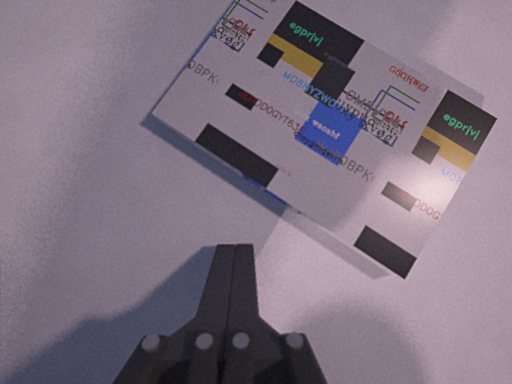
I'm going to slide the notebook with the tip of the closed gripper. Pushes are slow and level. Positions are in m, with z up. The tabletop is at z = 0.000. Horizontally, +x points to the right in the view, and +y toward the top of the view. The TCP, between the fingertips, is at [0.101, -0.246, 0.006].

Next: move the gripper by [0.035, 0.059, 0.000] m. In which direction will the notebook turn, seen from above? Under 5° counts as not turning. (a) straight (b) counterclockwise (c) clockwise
a

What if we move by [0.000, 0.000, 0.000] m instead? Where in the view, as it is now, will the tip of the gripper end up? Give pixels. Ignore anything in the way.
[235, 256]

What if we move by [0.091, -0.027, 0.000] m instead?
[434, 316]
